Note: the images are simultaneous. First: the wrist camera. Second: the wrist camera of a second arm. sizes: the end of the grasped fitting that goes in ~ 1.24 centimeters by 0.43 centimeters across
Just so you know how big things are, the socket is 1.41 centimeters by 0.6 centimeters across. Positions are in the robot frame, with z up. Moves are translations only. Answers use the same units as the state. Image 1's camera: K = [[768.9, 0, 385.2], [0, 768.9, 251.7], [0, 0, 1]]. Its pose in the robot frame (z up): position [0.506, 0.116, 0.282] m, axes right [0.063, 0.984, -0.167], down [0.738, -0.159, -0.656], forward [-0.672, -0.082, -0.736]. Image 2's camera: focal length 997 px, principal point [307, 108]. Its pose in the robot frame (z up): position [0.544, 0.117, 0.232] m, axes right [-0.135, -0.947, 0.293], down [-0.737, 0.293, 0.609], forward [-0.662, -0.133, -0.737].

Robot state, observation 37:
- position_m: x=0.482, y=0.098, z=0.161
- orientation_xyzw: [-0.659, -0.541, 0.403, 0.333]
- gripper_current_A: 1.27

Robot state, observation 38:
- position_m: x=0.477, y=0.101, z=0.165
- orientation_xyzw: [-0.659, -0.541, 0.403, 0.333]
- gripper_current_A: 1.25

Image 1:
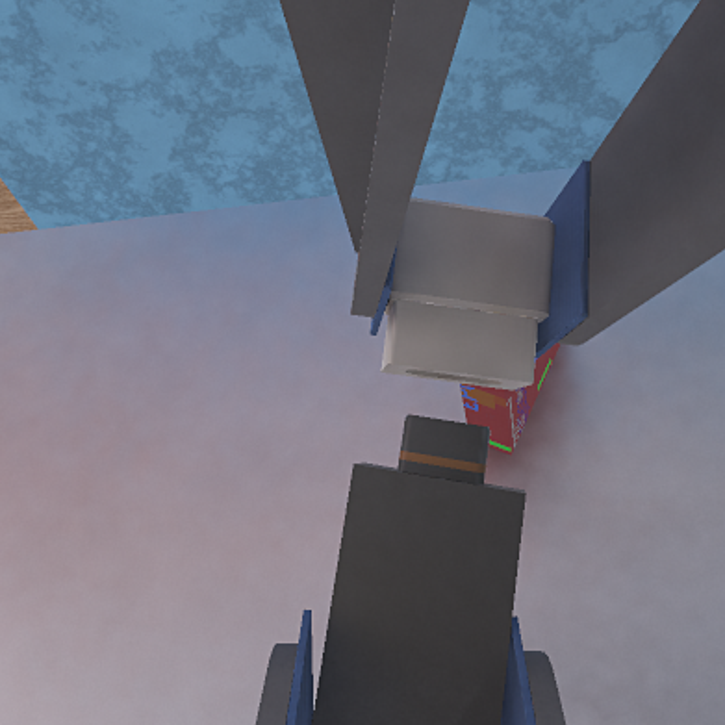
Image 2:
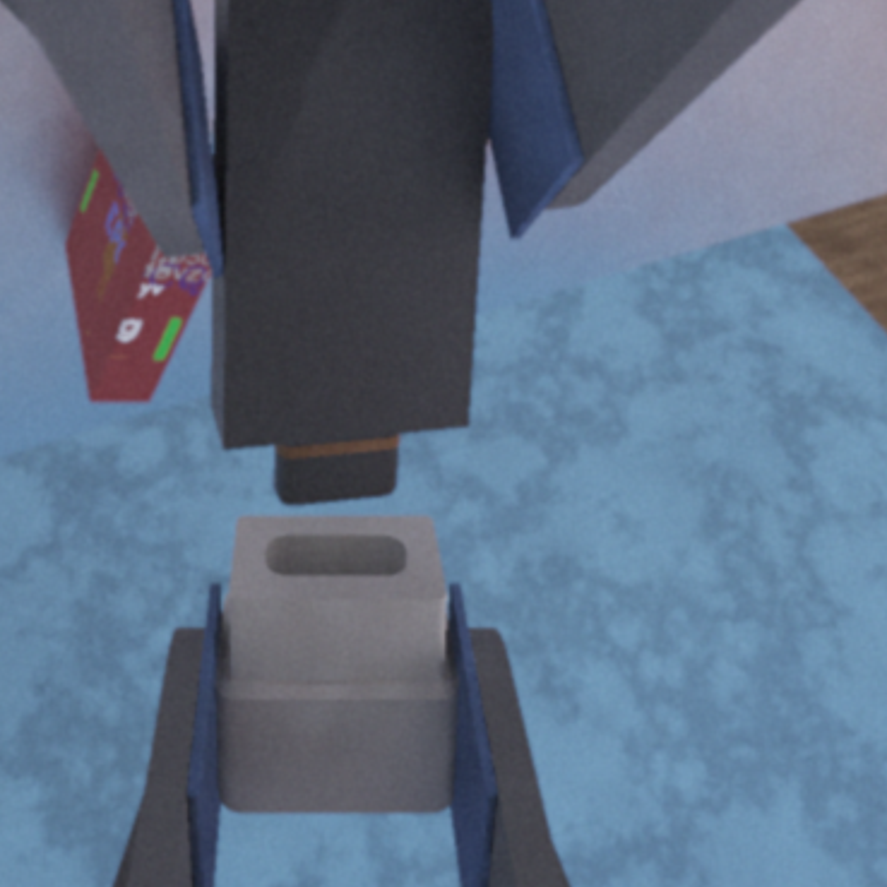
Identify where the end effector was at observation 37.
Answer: x=0.482, y=0.098, z=0.161
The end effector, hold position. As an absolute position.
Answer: x=0.477, y=0.101, z=0.165
